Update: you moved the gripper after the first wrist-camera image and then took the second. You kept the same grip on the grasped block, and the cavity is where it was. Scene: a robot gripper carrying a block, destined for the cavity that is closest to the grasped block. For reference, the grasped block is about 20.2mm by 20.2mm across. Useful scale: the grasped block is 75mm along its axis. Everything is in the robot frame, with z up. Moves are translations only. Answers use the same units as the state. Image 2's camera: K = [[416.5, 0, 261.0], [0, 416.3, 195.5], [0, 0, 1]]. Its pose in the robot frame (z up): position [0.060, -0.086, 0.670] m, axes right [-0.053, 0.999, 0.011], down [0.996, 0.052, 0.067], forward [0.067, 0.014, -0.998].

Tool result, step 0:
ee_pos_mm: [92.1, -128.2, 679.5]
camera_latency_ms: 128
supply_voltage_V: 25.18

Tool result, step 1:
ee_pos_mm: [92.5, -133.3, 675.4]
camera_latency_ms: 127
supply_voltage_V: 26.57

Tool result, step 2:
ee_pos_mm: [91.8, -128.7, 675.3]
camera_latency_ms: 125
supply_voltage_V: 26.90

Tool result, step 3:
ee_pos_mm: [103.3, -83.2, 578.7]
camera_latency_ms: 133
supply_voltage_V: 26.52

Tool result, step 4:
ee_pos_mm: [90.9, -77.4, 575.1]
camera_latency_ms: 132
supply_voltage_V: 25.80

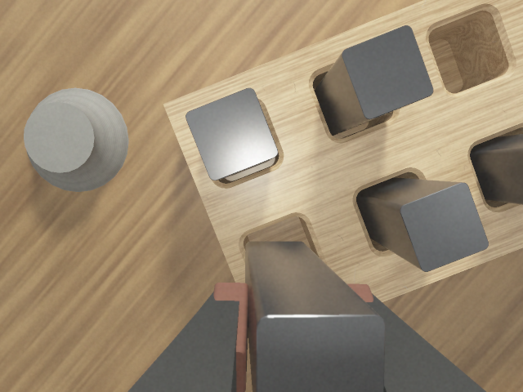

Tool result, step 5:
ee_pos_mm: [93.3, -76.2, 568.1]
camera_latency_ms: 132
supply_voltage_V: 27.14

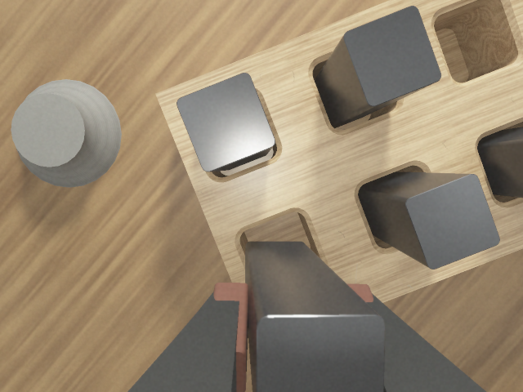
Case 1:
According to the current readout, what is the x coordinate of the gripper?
93.3 mm

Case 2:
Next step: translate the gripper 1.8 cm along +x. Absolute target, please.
[111.3, -76.2, 568.1]
